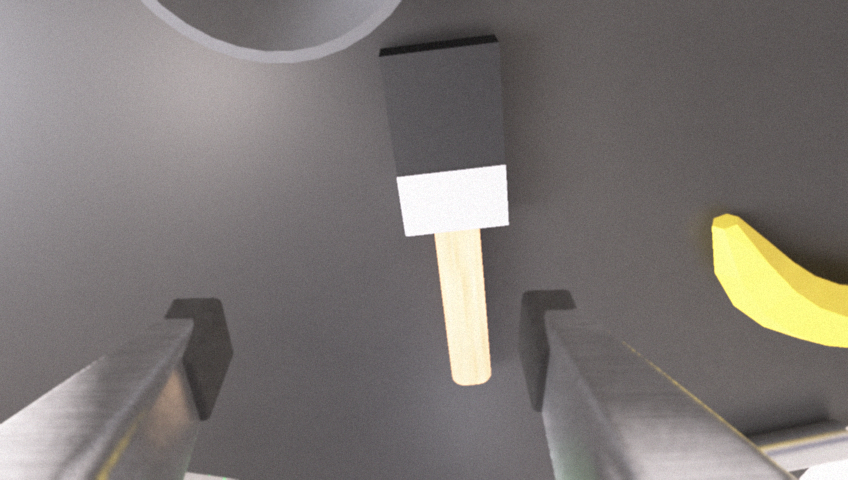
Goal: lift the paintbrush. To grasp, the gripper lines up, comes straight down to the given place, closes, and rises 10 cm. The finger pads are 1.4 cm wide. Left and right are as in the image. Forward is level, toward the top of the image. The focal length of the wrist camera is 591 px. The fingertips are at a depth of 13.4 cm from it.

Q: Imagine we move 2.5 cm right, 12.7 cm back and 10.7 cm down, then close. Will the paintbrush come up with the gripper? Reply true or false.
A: false

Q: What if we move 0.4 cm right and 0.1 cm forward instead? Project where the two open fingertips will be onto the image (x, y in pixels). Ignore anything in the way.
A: (243, 322) and (535, 315)

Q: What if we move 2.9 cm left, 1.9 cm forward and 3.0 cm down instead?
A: (130, 194) and (392, 188)

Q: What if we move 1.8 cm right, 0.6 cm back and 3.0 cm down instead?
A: (326, 272) and (564, 266)

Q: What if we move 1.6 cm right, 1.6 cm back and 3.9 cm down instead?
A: (325, 283) and (547, 278)
